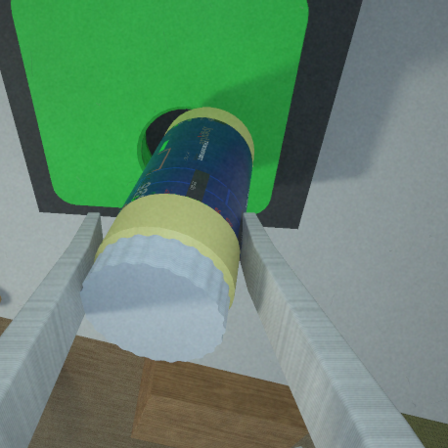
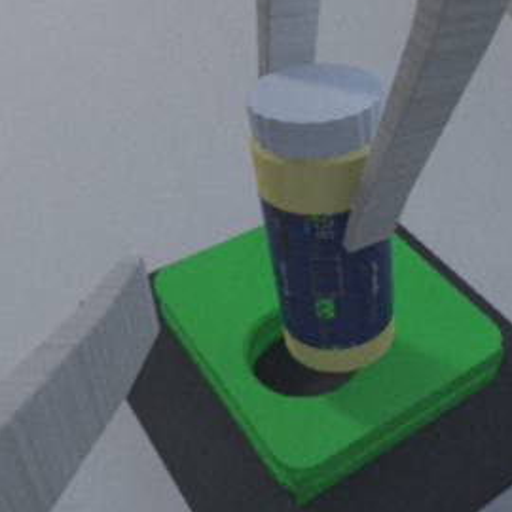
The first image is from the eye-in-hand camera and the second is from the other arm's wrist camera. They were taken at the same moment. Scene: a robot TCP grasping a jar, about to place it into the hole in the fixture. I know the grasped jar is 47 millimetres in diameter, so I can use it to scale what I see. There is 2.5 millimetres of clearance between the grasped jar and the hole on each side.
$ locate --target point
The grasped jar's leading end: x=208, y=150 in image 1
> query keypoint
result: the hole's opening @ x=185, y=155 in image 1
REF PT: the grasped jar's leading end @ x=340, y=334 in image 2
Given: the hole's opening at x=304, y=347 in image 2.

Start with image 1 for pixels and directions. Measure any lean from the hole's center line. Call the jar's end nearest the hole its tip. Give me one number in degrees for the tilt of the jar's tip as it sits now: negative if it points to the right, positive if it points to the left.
-7°

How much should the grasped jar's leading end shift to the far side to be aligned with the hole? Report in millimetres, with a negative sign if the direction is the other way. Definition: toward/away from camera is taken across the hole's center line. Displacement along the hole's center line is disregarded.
11.4

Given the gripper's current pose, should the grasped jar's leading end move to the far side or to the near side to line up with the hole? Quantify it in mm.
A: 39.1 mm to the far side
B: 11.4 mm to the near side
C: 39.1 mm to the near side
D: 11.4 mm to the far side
D
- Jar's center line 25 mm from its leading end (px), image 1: x=200, y=174
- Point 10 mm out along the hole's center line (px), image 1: x=183, y=163
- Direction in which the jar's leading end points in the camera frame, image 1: [0.23, -0.63, 0.74]
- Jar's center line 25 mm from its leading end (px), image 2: x=335, y=291
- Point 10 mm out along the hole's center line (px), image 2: x=303, y=333
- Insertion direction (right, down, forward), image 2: [-0.05, 0.67, 0.74]
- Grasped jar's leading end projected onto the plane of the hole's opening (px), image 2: x=340, y=355
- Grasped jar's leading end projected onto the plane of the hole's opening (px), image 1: x=209, y=138
